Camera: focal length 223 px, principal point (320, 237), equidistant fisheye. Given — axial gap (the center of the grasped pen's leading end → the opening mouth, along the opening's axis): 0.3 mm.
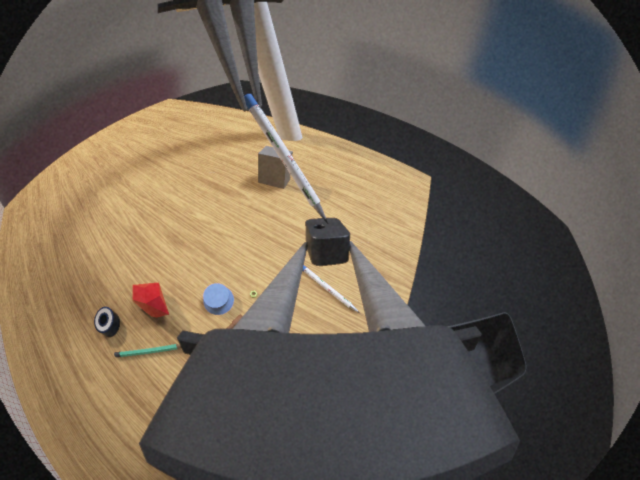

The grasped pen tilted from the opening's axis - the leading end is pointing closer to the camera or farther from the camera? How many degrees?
3° closer
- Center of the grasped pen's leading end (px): (328, 223)
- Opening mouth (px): (319, 226)
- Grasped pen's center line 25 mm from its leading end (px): (312, 198)
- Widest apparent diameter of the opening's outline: 11 px
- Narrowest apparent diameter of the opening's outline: 4 px
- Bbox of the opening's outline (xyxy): [313, 224, 324, 228]
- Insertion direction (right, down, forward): [0.00, 0.91, 0.41]
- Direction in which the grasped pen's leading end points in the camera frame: [0.52, 0.80, 0.30]
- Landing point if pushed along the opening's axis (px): (328, 224)
